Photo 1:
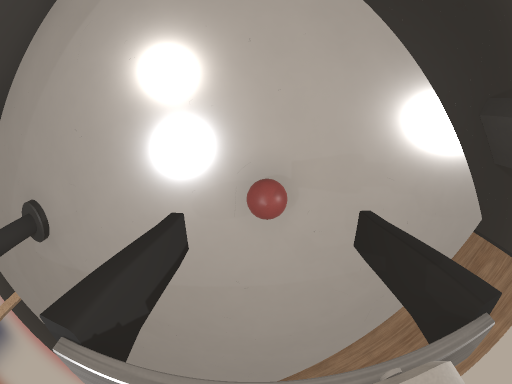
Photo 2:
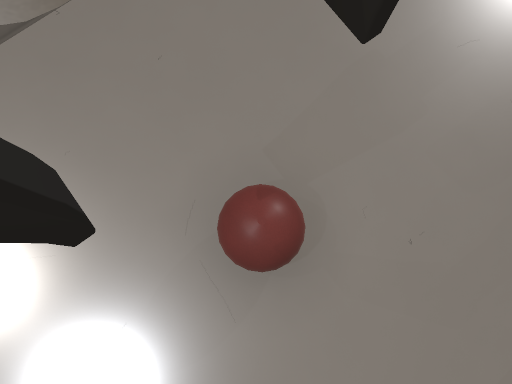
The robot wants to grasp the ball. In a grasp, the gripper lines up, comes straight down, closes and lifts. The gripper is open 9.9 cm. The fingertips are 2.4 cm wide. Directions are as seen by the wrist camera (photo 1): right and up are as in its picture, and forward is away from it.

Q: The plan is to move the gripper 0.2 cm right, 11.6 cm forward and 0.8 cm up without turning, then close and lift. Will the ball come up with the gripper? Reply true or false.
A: false

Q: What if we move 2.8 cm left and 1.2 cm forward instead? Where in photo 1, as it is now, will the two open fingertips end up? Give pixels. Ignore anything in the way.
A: (153, 226) and (307, 228)

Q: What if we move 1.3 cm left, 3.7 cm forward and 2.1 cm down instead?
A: (186, 250) and (317, 250)

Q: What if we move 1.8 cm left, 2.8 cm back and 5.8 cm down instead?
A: (150, 339) and (334, 344)

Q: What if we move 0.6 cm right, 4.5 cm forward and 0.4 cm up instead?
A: (211, 216) and (338, 215)

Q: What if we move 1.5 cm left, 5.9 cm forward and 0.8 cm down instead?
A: (191, 228) and (308, 228)

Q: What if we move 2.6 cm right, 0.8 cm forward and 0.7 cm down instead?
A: (233, 242) and (383, 235)

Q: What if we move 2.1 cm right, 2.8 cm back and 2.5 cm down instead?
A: (214, 297) and (406, 280)
